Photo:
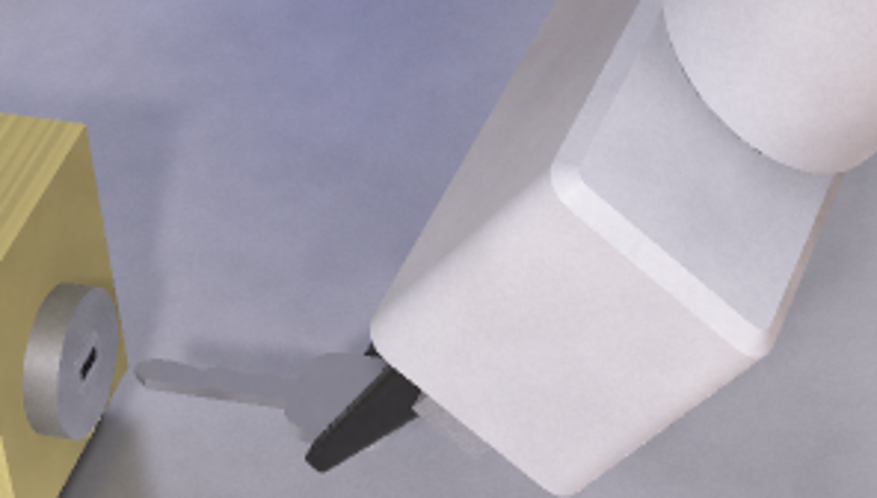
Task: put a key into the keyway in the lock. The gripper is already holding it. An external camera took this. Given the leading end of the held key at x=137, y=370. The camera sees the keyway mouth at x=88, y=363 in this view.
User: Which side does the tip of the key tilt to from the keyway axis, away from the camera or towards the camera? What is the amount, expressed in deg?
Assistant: 0°
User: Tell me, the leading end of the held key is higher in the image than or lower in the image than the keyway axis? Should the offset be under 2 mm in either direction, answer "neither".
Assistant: neither
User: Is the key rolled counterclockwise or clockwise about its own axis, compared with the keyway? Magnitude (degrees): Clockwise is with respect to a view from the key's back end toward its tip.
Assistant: Hard to tell from this view: probably between 8° clockwise and 31° counterclockwise. I'd look again from closer, or from another side.
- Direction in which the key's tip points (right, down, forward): [-0.98, -0.13, 0.18]
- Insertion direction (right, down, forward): [-0.98, -0.13, 0.18]
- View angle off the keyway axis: 69°
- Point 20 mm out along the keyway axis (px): x=184, y=377
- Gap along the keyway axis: 10.2 mm
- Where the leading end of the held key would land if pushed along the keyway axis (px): x=88, y=362
